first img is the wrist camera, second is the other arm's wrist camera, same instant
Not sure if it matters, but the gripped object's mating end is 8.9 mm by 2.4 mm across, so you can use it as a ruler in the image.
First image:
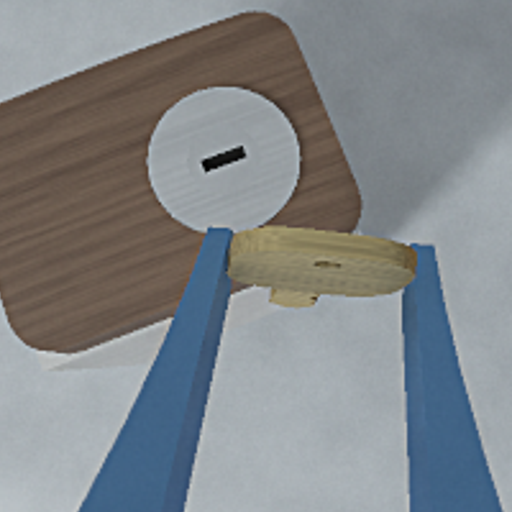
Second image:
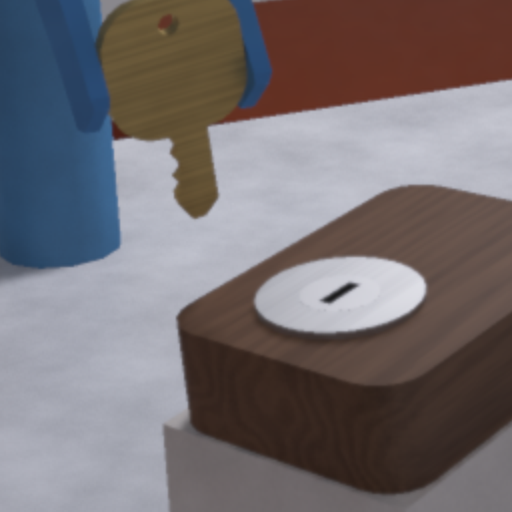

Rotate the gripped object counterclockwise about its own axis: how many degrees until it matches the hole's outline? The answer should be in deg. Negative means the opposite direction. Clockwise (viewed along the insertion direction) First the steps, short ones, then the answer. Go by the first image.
Across its tip, its midline runs from (284, 300) to (298, 301)
Matched to the hole, that would run from (284, 303) to (297, 298)
So it's rolled about 27° clockwise
Answer: 27
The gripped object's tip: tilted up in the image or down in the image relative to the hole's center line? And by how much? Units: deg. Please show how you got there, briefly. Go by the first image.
Tip at (291, 301)
30 mm back along its center line: (317, 268)
If it were straight, that would be at (302, 284)
The difference has a component of 16.0 px up in the image
At about 6.45 px/mm, that's 16.0 / 6.45 = 2.5 mm
Its back end leans asin(2.5 / 30) = 5° that way, so its tip points down in the image
Answer: down, 5°
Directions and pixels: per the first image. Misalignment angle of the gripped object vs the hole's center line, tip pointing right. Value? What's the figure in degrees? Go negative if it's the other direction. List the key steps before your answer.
Tip at (291, 301)
30 mm back along its center line: (317, 268)
If it were straight, that would be at (302, 284)
The difference has a component of 14.3 px right
At about 6.47 px/mm, that's 14.3 / 6.47 = 2.2 mm
Its back end leans asin(2.2 / 30) = 4° that way, so its tip points left
Answer: -4
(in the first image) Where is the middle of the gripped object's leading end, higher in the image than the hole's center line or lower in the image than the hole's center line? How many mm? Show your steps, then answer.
Tip at (291, 301), hole at (223, 159)
Gap along the axis ≈ 9.8 mm
Pushed straight in, it lands at (288, 305)
Its miss has a component of 146.3 px down in the image
Scale that way ≈ 4.9 px/mm
Offset = 146.3 / 4.9 = 29.9 mm
Answer: lower, 29.9 mm
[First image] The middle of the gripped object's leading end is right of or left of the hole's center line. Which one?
right
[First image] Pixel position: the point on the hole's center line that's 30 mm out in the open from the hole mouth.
(220, 115)
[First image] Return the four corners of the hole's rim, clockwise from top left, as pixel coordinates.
(200, 160), (242, 145), (247, 157), (204, 172)
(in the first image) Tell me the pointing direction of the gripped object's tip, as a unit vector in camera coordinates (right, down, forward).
[-0.12, 0.19, 0.97]
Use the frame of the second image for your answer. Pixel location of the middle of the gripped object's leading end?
(198, 215)
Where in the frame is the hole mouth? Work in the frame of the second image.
(339, 293)
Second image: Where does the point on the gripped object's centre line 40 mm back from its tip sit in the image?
(165, 24)
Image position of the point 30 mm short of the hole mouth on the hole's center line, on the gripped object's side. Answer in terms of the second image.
(324, 139)
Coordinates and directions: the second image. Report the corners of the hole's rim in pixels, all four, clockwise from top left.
(318, 301), (349, 281), (361, 284), (330, 304)
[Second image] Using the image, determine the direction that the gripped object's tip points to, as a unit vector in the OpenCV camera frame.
[0.15, 0.88, 0.44]
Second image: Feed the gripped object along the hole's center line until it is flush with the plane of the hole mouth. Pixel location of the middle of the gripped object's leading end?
(204, 261)
